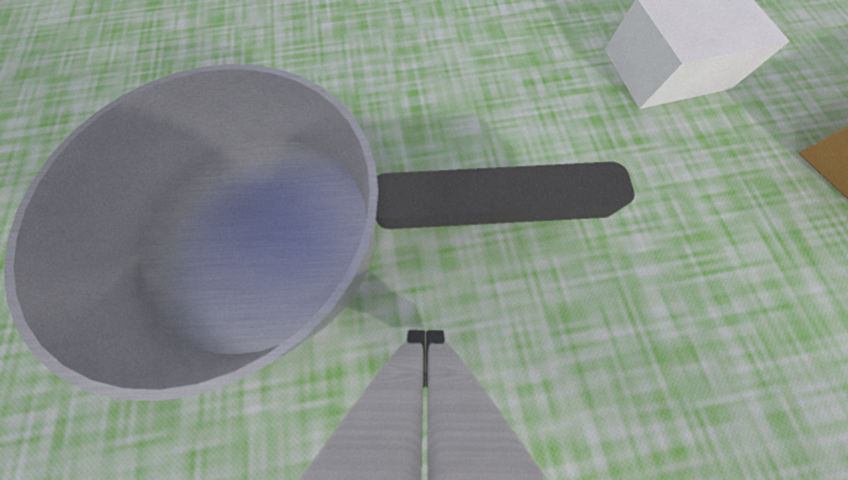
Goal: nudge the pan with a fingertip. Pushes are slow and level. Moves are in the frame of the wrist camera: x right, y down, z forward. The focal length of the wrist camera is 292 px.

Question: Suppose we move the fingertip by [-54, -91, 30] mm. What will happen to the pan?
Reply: It slides, and turns counterclockwise by about 30° (seen from above).

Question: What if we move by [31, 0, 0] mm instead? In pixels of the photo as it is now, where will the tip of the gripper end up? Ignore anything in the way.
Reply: [489, 337]

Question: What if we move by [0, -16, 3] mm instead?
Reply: [425, 303]

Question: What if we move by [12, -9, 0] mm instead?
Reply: [450, 319]
